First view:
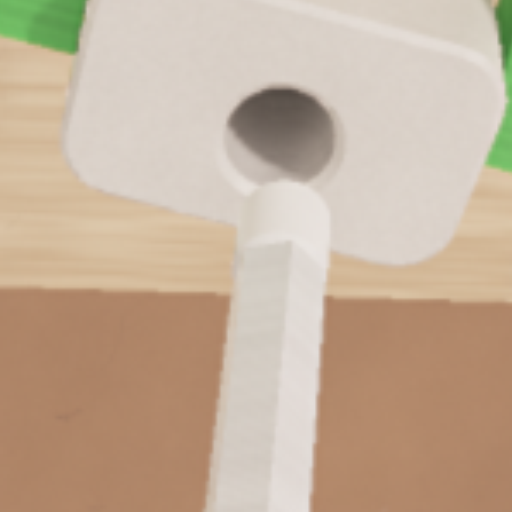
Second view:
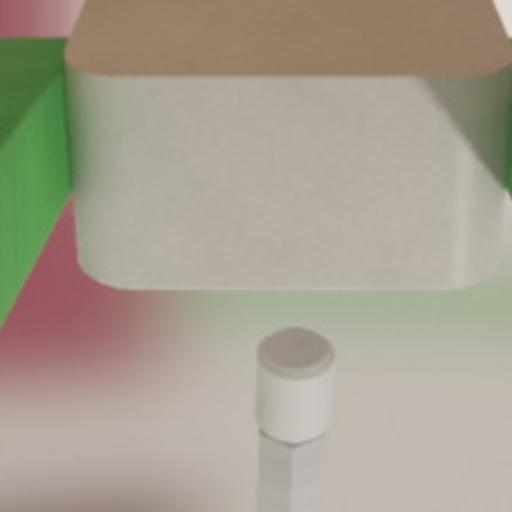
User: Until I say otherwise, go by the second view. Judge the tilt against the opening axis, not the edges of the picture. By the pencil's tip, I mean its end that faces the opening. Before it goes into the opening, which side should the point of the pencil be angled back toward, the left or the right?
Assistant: It should be angled back toward the left.

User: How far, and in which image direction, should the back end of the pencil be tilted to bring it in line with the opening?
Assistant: 2° to the right

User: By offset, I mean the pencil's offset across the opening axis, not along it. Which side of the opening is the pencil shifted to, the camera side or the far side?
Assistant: The camera side, 2 mm.

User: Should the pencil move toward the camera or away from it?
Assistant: away

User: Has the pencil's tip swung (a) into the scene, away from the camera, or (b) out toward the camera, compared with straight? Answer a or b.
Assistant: b

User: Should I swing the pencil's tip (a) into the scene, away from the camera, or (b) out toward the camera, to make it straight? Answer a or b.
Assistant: a

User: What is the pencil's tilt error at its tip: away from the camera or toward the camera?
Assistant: The tip is off by 2° toward the camera.
